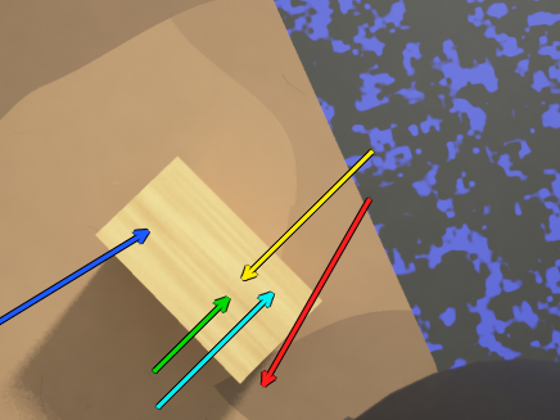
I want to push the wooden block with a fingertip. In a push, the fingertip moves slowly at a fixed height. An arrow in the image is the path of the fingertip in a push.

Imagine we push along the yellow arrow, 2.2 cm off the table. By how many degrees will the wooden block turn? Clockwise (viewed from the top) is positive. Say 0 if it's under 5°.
20
